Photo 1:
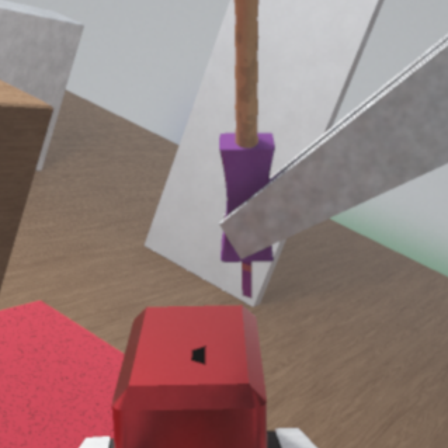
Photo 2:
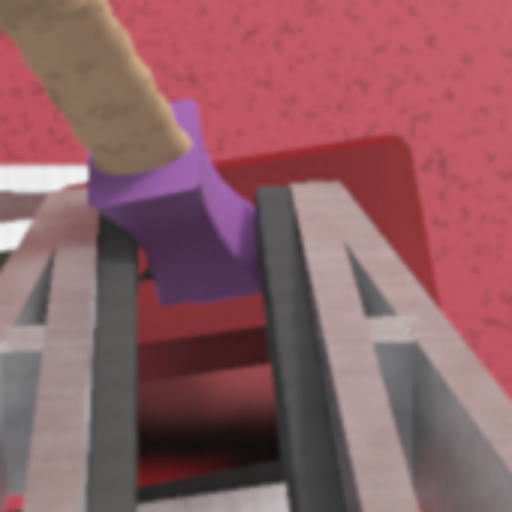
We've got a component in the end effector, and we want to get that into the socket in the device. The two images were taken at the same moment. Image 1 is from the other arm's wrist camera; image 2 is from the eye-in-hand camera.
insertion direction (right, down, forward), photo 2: [0.20, 0.66, 0.73]
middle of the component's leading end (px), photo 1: (246, 290)
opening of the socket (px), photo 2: (172, 266)
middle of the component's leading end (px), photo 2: (230, 291)
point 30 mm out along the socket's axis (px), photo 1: (191, 108)
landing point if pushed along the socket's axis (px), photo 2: (246, 332)
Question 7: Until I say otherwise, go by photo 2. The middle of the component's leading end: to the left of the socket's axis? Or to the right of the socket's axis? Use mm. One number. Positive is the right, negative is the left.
3.2
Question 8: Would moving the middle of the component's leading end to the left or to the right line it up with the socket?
left
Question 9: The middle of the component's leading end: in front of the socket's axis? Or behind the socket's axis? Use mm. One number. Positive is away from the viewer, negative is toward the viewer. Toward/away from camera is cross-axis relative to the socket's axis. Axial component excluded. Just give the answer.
-7.3
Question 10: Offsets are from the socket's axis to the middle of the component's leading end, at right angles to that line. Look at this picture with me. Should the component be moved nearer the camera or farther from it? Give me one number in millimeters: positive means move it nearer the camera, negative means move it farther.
-7.3 mm
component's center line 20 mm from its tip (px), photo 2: (139, 148)
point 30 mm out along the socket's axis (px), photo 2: (77, 39)
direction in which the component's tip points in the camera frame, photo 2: [0.31, 0.63, 0.71]
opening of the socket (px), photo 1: (198, 355)
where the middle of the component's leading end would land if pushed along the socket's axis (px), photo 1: (247, 337)
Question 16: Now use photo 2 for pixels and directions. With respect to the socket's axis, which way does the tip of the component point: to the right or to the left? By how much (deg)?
right, 6°
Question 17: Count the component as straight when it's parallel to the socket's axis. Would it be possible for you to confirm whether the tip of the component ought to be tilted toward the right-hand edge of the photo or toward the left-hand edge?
It ought to be tilted toward the left-hand edge.
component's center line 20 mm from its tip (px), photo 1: (246, 135)
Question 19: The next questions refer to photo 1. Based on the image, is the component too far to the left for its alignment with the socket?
No
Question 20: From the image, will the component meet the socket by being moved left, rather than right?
Yes
